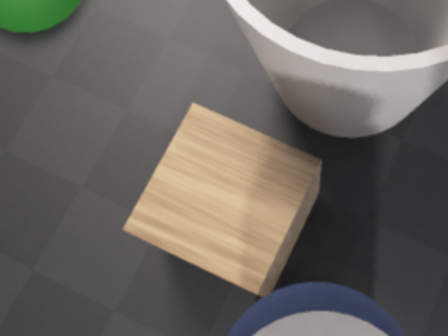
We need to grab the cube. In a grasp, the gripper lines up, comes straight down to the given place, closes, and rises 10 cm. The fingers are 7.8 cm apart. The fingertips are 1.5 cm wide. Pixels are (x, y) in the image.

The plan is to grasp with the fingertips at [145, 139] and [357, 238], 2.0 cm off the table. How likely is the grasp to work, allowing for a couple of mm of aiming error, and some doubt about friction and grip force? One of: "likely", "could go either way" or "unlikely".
likely
